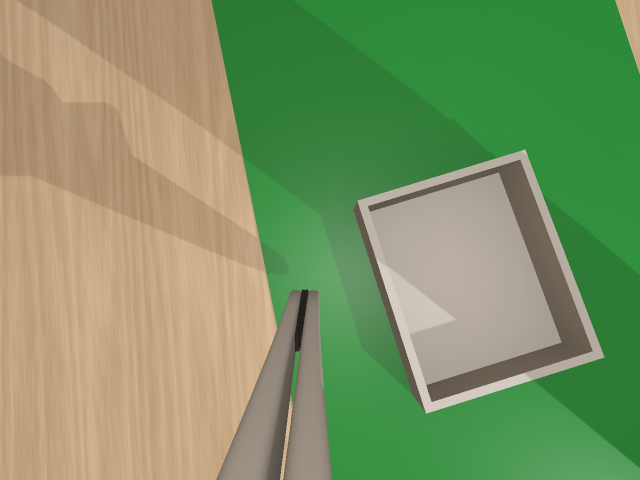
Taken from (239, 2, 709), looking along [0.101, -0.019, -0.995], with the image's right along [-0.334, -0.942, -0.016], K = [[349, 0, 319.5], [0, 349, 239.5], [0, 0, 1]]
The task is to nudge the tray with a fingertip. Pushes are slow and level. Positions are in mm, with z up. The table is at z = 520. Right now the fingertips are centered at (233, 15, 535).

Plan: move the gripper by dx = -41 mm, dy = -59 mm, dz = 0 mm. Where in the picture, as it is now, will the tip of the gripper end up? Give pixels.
(446, 335)

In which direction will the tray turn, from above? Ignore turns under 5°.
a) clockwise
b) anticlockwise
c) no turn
b
